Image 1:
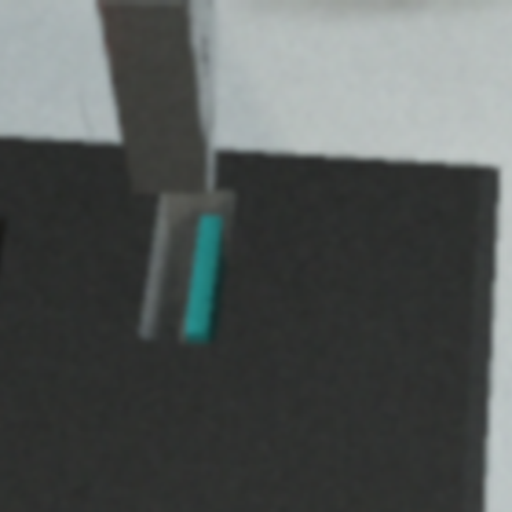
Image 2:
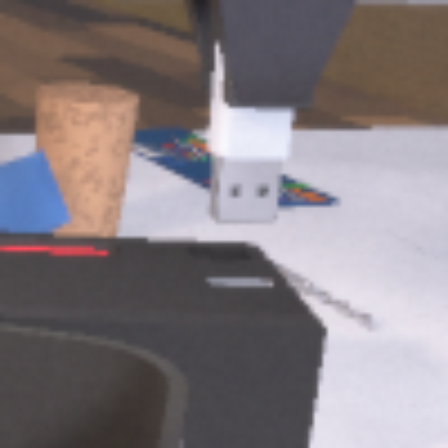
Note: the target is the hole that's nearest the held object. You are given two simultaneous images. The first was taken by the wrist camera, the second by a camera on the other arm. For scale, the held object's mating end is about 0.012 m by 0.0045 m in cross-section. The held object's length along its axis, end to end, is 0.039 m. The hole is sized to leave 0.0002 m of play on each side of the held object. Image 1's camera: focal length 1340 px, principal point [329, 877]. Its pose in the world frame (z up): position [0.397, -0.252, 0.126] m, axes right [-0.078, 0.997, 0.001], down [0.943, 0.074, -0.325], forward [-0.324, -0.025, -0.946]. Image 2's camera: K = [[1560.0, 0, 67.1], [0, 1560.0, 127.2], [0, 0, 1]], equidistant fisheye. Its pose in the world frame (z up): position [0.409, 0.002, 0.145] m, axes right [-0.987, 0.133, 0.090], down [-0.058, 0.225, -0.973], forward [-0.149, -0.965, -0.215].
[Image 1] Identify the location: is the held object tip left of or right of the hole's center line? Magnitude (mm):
right, 0.3 mm
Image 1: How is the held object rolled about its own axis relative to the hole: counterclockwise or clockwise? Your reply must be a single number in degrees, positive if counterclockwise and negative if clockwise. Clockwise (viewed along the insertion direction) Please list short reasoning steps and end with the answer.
Across its tip, its midline runs from [134, 109] to [215, 109]
Matched to the hole, that would run from [134, 107] to [215, 111]
So it's rolled about 4° counterclockwise
Final answer: 4
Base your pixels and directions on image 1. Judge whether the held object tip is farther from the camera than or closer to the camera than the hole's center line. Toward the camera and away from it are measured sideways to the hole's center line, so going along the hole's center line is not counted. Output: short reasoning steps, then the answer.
Image 1: tip at [175, 109], hole at [188, 263]
Image 2: tip at [242, 217], hole at [240, 282]
Let g be the gap along the axis, d the offset away from image 1's camera, and s the offset to the right in image 1
s ≈ 0.3 mm
In image 1 it looks 7.7 mm out along the axis: 0.69 g + 0.72 d = 7.7
In image 2 it looks -1.1 mm across the axis (right is positive): 0.88 d + 0.47 s = -1.1
Solving: g = 12.6 mm, d = -1.4 mm
Final answer: closer
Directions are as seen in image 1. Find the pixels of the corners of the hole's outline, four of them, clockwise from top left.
[162, 186], [236, 191], [216, 343], [139, 338]
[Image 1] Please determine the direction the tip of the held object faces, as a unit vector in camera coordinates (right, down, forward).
[0.00, 0.30, 0.96]
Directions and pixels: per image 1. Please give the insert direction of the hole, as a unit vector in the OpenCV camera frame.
[0.00, 0.32, 0.95]
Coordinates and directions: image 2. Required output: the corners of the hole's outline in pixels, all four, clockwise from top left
[205, 276], [268, 279], [275, 287], [211, 285]
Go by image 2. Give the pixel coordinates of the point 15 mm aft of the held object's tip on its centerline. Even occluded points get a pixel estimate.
[249, 138]
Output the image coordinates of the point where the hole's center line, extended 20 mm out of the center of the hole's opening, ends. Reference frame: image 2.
[253, 178]
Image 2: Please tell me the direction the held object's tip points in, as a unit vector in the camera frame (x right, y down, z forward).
[-0.06, 0.97, 0.22]
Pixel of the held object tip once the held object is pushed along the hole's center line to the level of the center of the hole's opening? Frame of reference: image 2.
[234, 282]
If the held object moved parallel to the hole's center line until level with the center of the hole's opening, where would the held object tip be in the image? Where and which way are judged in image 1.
[196, 280]
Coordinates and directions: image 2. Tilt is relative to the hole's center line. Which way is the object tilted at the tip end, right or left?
Right
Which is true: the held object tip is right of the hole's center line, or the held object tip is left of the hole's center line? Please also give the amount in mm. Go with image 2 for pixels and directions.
left, 1.1 mm
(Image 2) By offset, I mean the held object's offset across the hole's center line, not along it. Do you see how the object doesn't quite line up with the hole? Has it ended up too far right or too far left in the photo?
It's ended up too far left.
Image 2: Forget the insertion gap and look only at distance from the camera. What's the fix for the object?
Move it away from the camera.
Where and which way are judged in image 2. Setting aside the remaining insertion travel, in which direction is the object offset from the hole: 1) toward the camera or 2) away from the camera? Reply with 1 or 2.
1
